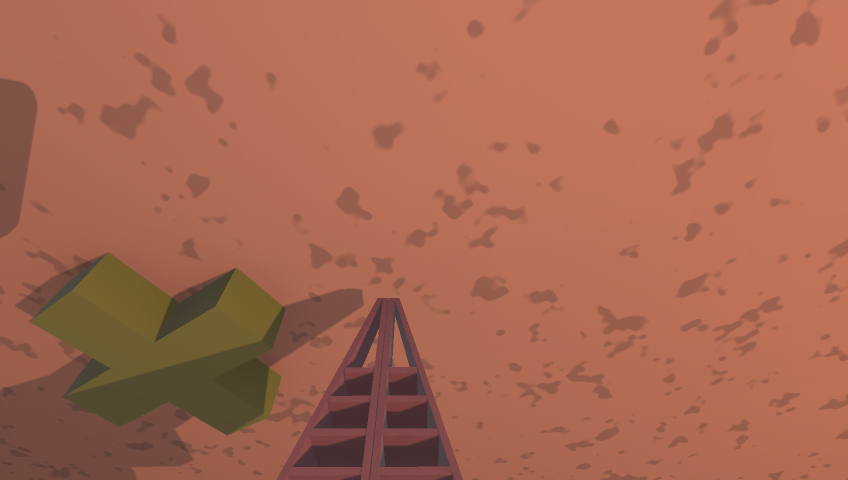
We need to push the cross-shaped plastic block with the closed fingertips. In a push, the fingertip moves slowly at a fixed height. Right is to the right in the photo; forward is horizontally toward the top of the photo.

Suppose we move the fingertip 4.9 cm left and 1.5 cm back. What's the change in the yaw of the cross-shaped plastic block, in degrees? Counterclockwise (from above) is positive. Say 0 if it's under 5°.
0

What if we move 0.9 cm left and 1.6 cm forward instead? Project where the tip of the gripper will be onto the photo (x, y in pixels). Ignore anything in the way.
(354, 265)
